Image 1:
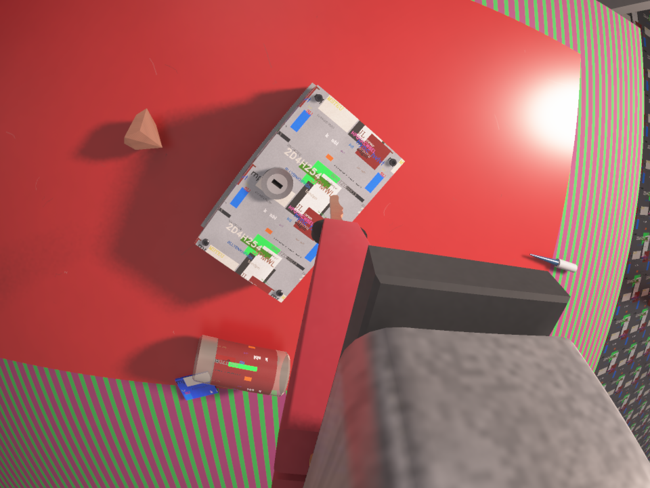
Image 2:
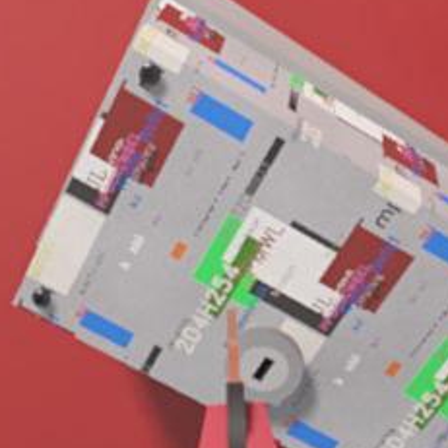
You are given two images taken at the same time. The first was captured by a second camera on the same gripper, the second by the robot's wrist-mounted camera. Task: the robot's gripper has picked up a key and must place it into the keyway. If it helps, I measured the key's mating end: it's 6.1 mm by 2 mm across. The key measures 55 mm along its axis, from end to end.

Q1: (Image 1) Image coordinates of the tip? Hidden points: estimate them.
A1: (335, 196)

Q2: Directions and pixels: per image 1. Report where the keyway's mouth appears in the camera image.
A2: (277, 183)

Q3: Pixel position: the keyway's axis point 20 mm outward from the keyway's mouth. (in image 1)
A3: (276, 191)

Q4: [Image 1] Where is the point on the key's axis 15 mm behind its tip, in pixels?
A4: (336, 207)

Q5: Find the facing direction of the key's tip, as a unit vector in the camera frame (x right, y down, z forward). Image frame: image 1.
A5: [-0.02, -0.46, 0.89]

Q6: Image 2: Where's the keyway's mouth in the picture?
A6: (263, 369)

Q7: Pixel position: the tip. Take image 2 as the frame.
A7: (231, 312)

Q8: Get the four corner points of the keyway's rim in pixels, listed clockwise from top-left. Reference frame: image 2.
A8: (265, 355), (275, 361), (260, 382), (251, 377)

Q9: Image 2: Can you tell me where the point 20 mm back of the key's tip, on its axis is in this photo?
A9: (234, 370)

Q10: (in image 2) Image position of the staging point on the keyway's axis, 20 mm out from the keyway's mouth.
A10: (256, 414)

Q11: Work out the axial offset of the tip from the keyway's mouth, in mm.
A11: 30.1

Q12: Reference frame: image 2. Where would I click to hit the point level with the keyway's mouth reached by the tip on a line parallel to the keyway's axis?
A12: (244, 251)

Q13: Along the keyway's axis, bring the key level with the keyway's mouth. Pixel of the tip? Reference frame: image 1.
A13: (328, 184)

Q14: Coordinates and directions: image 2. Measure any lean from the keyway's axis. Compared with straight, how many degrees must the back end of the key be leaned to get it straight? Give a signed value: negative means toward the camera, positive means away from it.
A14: -3°

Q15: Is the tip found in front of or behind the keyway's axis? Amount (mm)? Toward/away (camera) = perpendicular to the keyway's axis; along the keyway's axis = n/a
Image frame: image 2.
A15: 28.8 mm in front

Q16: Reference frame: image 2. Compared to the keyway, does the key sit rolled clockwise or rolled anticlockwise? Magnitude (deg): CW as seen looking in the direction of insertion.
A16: 31° anticlockwise

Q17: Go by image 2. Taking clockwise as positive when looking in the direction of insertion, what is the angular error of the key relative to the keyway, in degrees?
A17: -31°

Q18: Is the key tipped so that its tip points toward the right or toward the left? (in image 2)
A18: Its tip points toward the left.

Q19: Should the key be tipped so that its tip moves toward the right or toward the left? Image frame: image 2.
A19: Its tip should move toward the right.
